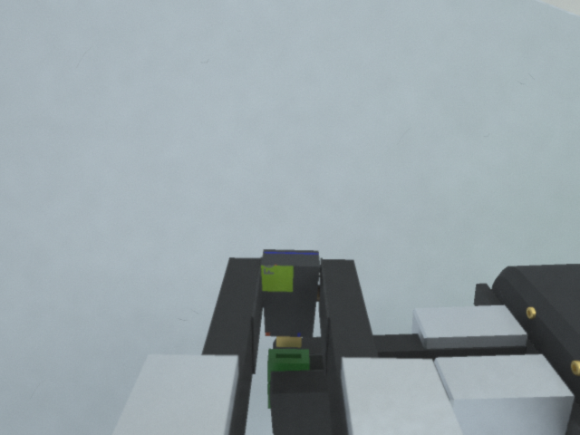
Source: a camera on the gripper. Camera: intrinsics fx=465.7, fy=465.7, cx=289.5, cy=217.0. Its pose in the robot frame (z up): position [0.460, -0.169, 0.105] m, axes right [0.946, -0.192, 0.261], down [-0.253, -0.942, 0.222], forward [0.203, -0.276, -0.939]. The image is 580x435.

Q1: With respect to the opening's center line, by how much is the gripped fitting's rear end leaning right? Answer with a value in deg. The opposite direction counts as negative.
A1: 0
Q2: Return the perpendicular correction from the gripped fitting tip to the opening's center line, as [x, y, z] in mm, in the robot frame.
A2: [-0.5, -0.2, 1.6]
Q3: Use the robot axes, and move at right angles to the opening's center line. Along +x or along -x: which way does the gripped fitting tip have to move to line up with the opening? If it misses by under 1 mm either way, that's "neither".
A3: neither
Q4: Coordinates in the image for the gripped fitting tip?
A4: (288, 345)
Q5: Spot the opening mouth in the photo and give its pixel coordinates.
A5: (288, 355)
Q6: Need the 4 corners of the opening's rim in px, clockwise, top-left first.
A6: (275, 353), (301, 354), (301, 358), (275, 357)
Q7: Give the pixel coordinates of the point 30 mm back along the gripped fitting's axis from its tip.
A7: (290, 278)
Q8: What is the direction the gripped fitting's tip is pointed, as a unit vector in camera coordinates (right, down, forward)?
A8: [-0.02, 0.93, 0.37]
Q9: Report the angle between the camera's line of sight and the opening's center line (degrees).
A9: 52 degrees
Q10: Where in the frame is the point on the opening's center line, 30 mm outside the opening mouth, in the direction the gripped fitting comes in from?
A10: (289, 289)
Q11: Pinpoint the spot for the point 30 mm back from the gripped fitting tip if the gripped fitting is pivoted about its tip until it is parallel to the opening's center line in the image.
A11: (289, 278)
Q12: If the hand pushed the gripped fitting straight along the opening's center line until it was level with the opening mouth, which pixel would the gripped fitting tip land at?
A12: (288, 353)
